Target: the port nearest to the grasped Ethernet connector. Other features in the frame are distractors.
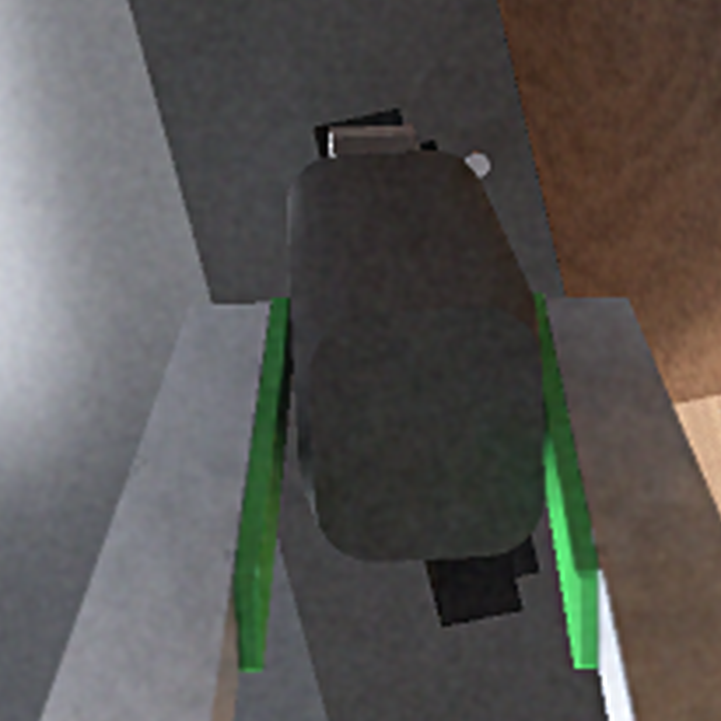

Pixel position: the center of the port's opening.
[373, 186]
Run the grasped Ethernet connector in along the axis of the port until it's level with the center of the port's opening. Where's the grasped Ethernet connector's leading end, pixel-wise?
[372, 183]
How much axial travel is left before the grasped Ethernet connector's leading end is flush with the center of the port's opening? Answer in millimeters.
2.8 mm
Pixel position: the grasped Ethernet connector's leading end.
[373, 197]
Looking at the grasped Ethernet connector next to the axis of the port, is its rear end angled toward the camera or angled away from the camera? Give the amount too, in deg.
toward, 7 degrees
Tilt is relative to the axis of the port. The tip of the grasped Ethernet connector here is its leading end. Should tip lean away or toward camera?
toward
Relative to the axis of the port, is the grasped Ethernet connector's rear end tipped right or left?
right
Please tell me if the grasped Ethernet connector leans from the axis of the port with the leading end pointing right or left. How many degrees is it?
left, 3 degrees
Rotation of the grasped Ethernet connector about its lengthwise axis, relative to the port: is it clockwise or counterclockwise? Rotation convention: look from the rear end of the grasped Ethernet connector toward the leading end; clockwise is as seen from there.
clockwise
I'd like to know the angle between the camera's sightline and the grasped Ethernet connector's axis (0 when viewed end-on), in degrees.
17 degrees
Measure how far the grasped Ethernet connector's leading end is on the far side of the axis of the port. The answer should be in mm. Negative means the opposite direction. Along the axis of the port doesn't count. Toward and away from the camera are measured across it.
-0.3
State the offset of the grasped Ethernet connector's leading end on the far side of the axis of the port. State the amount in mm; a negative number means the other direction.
-0.3
